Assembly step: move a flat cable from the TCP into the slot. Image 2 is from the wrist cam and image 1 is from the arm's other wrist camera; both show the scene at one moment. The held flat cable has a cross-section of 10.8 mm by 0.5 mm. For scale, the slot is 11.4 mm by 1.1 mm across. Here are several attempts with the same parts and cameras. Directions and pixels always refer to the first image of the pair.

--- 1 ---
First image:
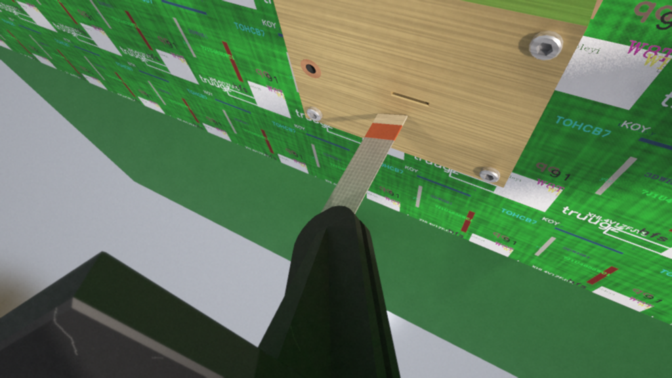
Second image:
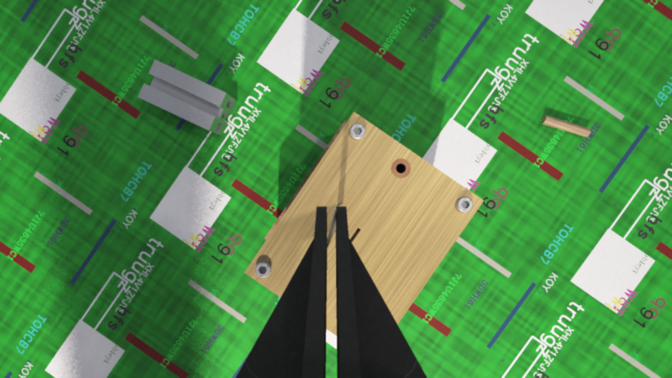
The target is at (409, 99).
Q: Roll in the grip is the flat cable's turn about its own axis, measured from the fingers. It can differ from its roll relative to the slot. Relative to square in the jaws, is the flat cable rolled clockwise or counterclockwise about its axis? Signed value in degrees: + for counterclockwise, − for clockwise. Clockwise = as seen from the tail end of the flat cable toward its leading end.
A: -14
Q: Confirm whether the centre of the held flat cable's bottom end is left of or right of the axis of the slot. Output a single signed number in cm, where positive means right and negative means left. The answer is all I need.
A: -0.21
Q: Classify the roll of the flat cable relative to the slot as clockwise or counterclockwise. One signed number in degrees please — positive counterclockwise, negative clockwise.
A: 20
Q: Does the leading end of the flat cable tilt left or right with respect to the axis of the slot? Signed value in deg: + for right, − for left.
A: -1
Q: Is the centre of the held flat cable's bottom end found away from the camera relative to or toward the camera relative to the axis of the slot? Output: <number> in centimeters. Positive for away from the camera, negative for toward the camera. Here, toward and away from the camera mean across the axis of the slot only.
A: 1.04
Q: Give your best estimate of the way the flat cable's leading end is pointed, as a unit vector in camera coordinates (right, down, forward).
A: [0.47, -0.81, 0.36]

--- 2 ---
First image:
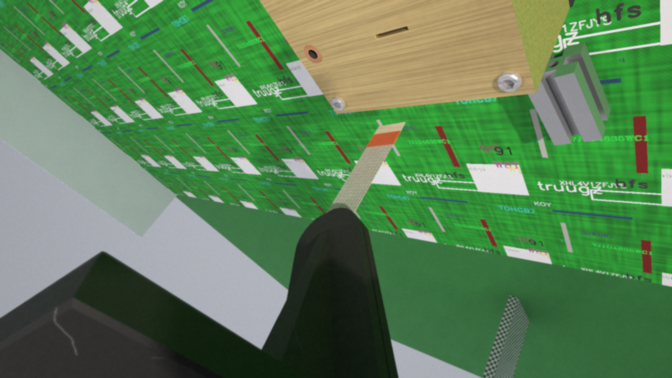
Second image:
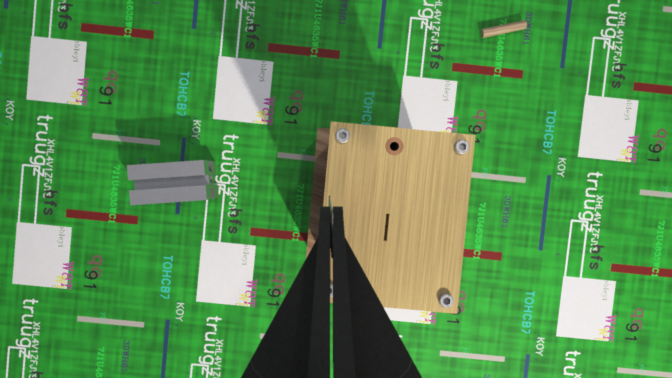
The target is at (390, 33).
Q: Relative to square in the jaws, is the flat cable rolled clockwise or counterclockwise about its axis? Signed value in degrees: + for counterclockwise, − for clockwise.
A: -1
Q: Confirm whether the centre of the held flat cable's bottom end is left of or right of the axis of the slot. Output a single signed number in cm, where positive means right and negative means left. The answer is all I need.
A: 1.56
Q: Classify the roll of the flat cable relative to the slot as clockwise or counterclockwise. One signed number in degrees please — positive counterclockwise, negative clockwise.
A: 4
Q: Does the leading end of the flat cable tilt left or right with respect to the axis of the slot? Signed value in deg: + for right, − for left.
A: 0
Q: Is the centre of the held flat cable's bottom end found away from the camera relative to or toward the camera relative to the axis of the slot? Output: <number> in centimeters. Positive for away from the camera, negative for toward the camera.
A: 2.04
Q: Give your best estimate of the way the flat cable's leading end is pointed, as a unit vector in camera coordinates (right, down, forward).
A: [0.47, -0.76, 0.46]

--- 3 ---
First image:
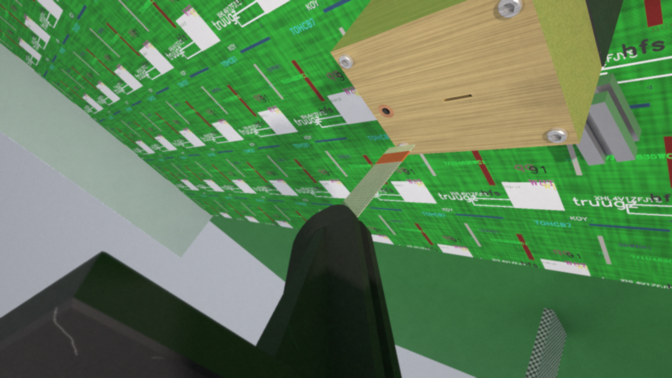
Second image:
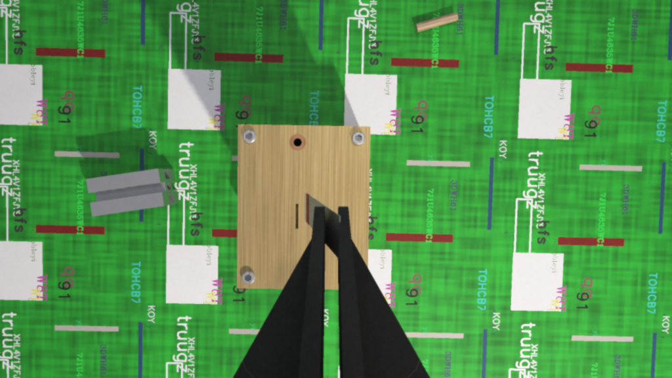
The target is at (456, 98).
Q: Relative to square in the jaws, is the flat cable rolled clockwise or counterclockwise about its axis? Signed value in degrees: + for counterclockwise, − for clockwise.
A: 0
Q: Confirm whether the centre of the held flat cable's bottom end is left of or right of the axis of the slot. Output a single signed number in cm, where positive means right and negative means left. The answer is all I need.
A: -0.91
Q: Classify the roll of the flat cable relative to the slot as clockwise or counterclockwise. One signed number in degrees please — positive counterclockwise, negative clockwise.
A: 1
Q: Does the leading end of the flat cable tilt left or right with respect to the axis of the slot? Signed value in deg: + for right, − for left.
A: 7
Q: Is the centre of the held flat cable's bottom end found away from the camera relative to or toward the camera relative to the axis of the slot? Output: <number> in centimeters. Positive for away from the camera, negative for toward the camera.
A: 0.11
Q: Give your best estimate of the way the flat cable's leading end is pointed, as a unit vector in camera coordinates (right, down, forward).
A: [0.55, -0.61, 0.57]

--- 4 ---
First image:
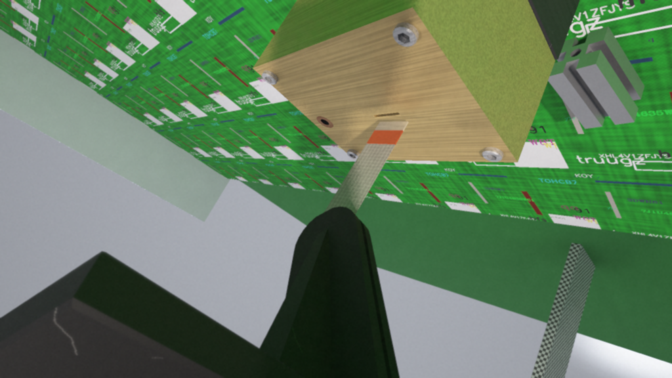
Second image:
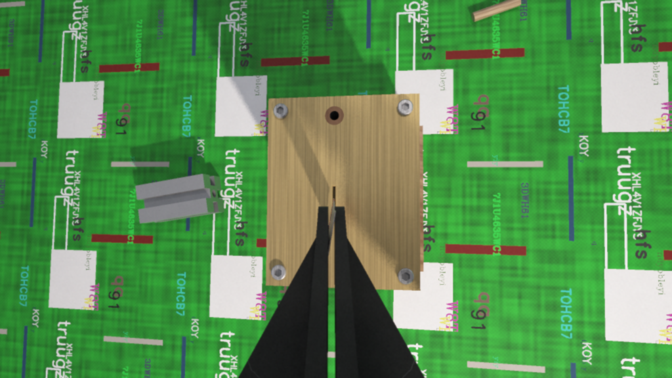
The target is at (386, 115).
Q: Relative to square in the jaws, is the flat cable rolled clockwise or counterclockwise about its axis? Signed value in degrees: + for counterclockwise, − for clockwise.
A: -9
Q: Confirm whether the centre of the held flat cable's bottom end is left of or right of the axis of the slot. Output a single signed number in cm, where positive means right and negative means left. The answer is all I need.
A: 0.32
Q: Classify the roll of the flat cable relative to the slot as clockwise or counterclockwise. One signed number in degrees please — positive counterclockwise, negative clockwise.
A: -9
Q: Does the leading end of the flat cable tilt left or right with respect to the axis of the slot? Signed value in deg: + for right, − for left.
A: 4
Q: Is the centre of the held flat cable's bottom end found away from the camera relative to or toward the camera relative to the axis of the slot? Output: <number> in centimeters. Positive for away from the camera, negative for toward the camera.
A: -0.33
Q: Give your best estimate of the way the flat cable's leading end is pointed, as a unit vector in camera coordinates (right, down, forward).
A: [0.48, -0.77, 0.42]

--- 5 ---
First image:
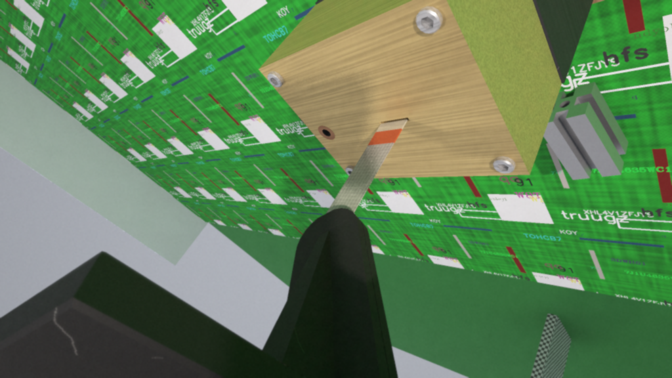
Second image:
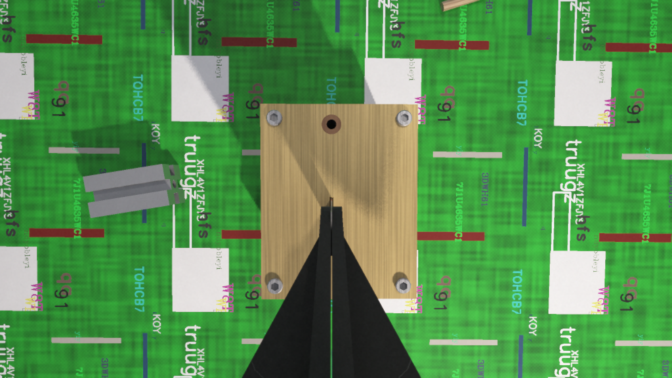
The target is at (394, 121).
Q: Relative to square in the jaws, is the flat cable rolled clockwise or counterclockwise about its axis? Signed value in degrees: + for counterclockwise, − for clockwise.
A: 0
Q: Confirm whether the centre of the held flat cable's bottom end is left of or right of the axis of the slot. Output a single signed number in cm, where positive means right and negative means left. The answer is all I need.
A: 0.00
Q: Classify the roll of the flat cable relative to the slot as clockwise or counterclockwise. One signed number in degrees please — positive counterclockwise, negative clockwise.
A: 0
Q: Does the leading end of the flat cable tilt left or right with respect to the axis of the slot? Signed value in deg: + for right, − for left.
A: 0
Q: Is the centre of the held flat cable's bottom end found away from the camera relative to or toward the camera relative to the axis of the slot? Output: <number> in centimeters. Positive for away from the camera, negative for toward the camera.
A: 0.00
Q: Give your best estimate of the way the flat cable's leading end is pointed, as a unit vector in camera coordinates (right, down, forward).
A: [0.48, -0.77, 0.42]

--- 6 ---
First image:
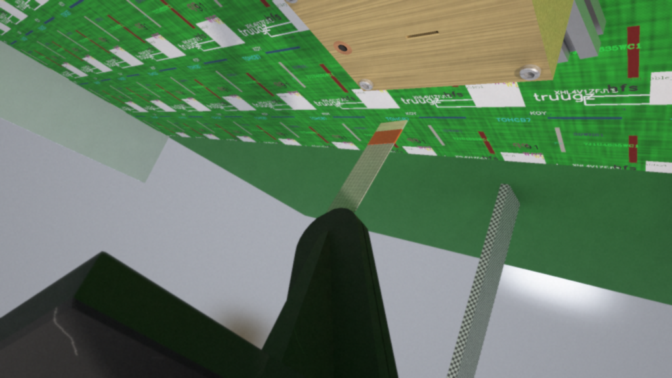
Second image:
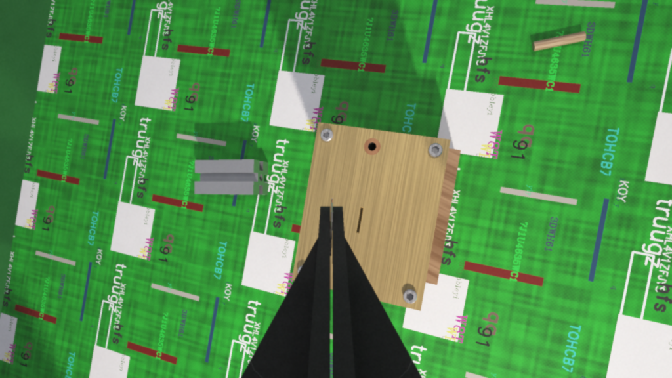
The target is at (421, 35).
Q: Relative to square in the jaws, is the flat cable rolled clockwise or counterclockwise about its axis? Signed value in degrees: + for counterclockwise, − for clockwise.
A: -2
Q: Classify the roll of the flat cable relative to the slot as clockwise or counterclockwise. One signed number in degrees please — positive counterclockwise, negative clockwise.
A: 7
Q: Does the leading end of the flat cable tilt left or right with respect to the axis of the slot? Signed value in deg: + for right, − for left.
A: 9
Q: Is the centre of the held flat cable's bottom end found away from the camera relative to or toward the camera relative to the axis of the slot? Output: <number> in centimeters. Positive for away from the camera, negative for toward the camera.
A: 0.72
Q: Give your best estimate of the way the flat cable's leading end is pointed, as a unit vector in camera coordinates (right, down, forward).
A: [0.48, -0.77, 0.42]
